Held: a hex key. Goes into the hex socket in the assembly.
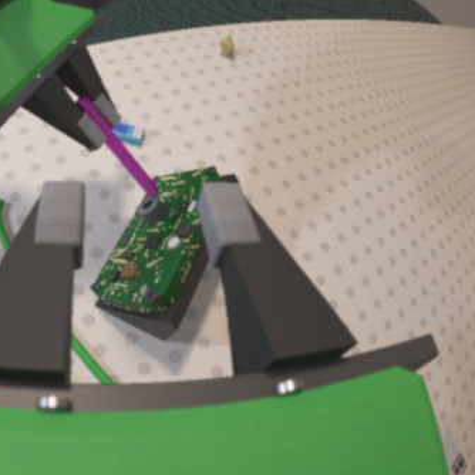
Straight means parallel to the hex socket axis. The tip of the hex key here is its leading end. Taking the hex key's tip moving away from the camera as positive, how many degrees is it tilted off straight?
-6°
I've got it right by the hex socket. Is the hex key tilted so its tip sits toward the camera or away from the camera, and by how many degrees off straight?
Tip toward the camera, 6°
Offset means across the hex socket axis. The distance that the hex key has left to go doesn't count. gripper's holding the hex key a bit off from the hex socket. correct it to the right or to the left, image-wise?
to the left
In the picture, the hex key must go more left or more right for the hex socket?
More left
